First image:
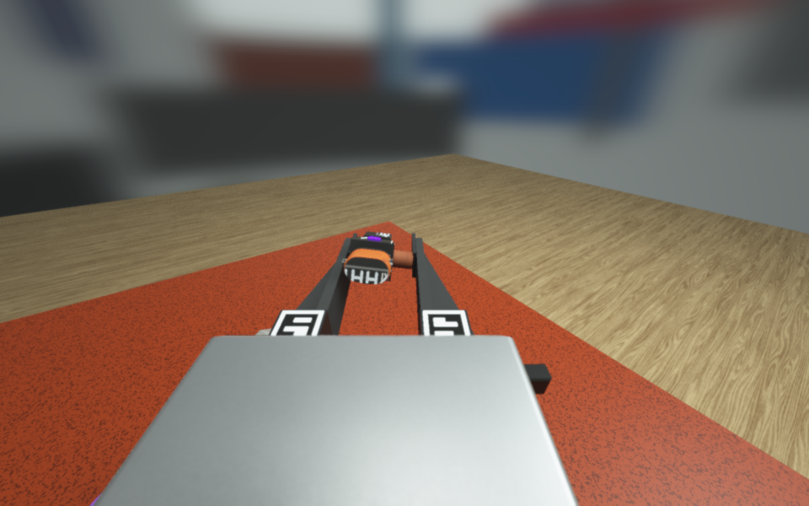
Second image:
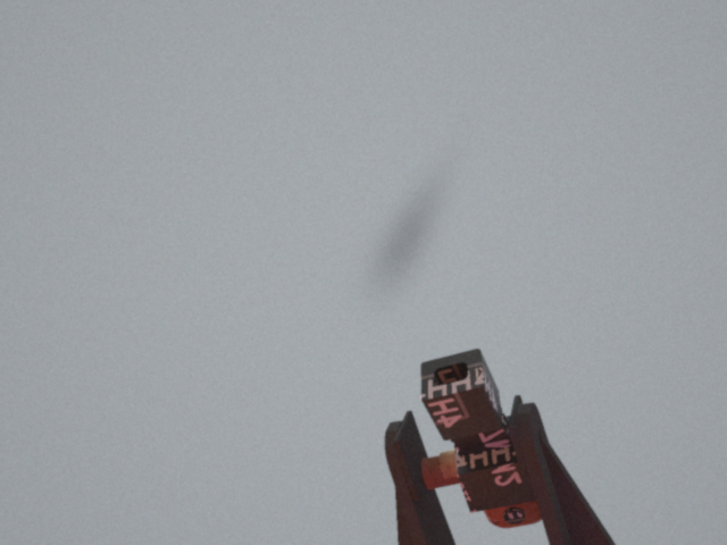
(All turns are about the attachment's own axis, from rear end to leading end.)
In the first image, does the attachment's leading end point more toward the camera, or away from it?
Away

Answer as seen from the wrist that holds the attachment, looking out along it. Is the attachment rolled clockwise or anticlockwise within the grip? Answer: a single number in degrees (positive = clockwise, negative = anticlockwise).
7
